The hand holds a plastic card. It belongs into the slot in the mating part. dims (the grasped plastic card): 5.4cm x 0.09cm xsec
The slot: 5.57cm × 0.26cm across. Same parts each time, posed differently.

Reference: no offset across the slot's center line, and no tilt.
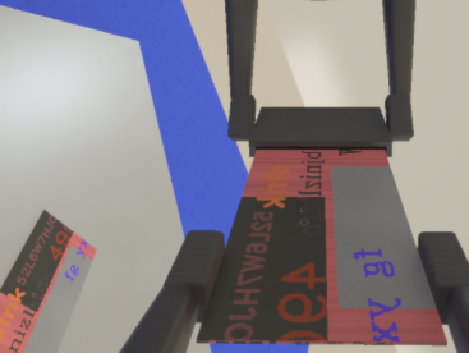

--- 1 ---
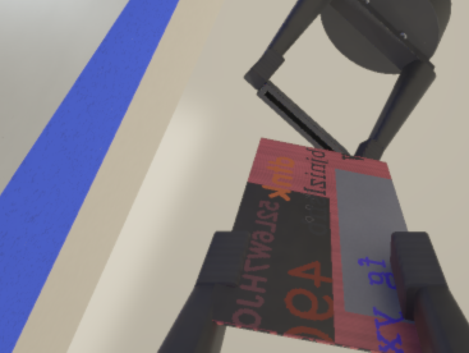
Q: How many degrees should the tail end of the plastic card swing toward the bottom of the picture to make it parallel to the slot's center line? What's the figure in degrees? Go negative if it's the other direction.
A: -15

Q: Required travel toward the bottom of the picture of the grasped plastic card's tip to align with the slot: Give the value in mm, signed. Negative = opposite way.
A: -3.6

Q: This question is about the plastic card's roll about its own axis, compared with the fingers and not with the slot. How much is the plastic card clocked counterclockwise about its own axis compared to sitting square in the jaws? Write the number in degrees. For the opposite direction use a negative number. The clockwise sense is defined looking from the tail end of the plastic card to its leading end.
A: -12

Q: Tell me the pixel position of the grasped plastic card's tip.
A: [323, 150]

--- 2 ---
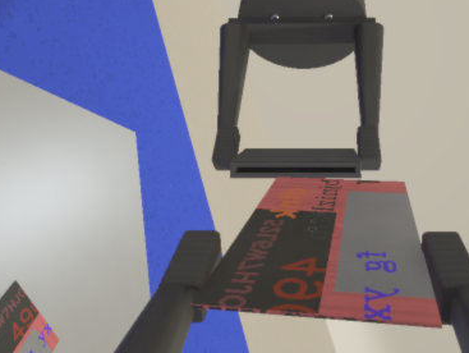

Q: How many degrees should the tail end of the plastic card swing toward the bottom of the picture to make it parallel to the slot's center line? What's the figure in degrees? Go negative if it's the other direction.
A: -6

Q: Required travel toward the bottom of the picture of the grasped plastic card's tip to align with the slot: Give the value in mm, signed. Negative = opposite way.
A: -1.0

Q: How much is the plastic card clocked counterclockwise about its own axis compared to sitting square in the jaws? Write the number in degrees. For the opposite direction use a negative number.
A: 0

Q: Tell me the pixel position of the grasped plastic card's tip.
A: [339, 180]

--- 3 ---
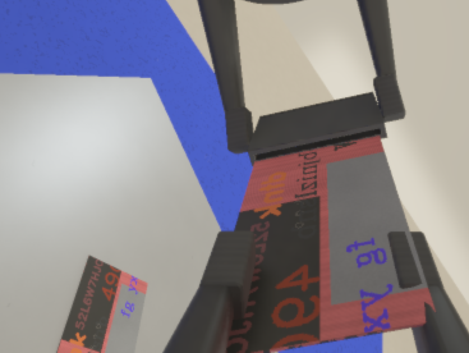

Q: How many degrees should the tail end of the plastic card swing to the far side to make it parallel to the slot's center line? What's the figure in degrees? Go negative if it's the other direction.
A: 0

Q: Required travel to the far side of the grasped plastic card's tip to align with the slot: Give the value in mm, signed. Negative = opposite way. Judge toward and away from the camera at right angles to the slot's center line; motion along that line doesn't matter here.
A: 0.2

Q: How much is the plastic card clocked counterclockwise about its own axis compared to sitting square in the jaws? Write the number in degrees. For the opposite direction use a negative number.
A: 13

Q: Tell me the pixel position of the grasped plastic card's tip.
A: [316, 149]

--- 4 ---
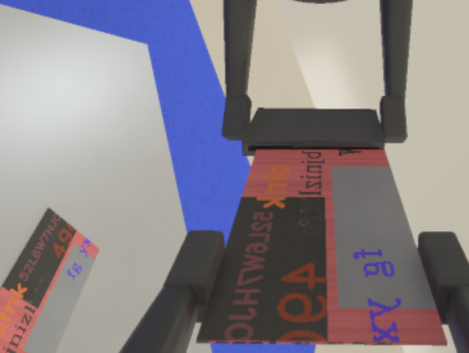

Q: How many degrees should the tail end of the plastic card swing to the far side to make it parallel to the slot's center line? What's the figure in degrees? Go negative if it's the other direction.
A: -1

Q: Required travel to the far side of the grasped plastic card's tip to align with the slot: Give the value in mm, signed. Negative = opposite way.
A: 0.4

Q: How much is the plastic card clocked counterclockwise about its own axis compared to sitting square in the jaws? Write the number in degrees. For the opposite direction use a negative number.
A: 0

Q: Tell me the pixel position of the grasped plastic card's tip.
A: [320, 150]

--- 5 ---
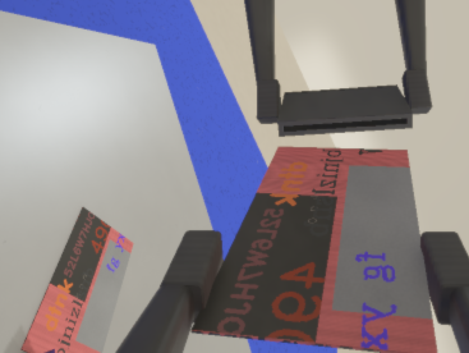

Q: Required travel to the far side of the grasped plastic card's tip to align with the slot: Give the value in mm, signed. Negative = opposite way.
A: -3.8

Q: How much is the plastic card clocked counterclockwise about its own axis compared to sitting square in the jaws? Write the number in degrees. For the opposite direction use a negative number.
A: 2

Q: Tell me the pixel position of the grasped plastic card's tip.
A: [341, 148]
